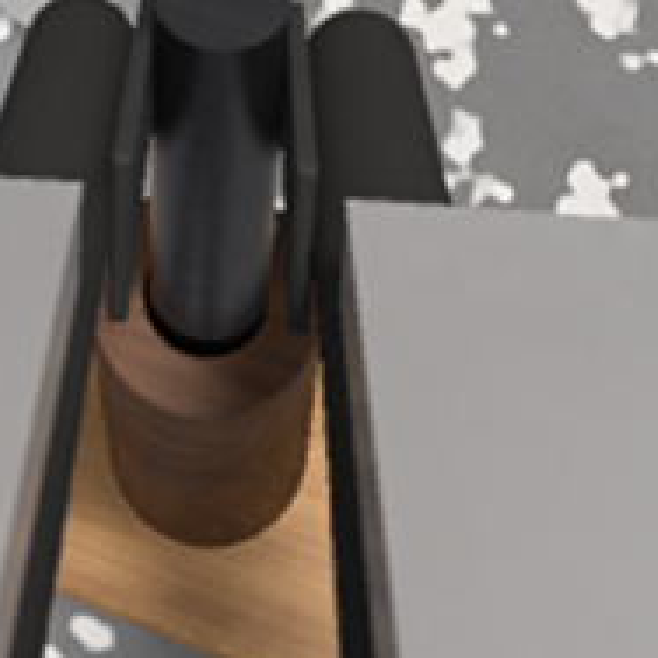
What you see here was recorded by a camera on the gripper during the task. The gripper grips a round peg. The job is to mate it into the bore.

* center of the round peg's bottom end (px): x=209, y=284
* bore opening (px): x=206, y=293
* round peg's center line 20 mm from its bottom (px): x=215, y=160
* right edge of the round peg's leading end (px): x=269, y=285
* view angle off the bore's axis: 21°
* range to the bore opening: 19.5 cm
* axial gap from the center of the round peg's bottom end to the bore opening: 2.9 mm
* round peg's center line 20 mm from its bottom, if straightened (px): x=208, y=200
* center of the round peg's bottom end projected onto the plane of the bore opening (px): x=209, y=295
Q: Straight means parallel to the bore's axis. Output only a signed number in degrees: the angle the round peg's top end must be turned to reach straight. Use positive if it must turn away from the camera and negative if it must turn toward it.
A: -12
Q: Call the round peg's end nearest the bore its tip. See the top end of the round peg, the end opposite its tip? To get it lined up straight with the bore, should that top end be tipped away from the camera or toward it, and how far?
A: Toward the camera, 12 degrees.
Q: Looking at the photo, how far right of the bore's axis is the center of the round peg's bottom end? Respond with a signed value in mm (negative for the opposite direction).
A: 0.4
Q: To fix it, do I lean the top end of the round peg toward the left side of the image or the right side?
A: Left side
